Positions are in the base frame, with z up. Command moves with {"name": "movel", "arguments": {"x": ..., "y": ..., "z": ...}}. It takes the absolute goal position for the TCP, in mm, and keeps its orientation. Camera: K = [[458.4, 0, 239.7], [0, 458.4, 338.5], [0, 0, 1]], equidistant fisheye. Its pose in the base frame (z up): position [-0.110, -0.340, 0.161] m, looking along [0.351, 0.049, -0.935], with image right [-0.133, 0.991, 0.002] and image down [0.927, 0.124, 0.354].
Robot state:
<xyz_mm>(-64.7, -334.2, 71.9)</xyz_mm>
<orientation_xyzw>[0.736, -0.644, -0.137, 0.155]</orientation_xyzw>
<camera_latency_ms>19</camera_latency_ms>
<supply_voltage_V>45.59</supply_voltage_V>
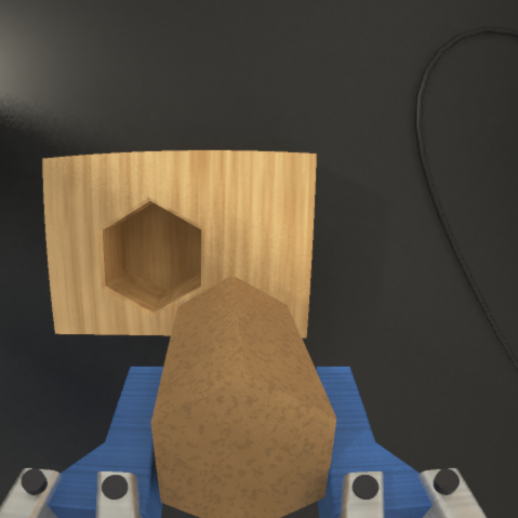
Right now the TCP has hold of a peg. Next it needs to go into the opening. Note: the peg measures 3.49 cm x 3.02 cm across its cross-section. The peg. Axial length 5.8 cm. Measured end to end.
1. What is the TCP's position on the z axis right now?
71.9 mm

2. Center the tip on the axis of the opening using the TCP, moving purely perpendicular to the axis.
{"name": "movel", "arguments": {"x": -80.5, "y": -361.7, "z": 71.9}}

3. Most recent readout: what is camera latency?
19 ms
